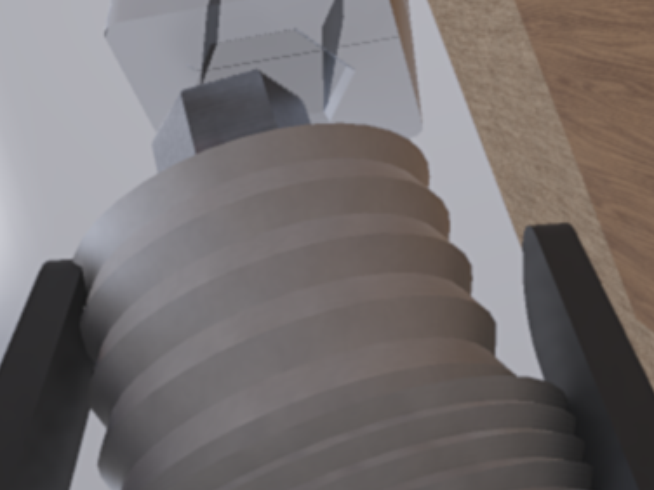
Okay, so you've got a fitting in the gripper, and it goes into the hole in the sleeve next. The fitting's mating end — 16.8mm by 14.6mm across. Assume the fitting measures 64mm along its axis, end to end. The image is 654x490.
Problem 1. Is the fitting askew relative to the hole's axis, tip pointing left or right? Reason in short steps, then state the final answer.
Tip at (226, 116)
30 mm back along its center line: (302, 386)
If it were straight, that would be at (210, 394)
The difference has a component of 92.4 px right
At about 11.34 px/mm, that's 92.4 / 11.34 = 8.1 mm
Its tail end leans asin(8.1 / 30) = 16° that way, so its tip points left
Answer: Left
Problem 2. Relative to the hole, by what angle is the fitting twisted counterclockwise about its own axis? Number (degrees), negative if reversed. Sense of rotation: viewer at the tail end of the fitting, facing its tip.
-9
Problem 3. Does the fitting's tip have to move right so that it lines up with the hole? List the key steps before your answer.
Tip at (226, 116), hole at (272, 84)
Gap along the axis ≈ 4.7 mm
Pushed straight in, it lands at (228, 82)
Its miss has a component of 43.8 px left
Scale that way ≈ 8.92 px/mm
Offset = 43.8 / 8.92 = 4.9 mm
Answer: Yes
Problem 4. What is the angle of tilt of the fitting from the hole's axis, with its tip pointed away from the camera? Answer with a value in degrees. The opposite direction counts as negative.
-3
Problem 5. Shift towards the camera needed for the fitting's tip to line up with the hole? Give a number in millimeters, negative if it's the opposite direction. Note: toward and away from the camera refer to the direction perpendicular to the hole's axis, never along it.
-0.1
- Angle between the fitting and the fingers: 33°
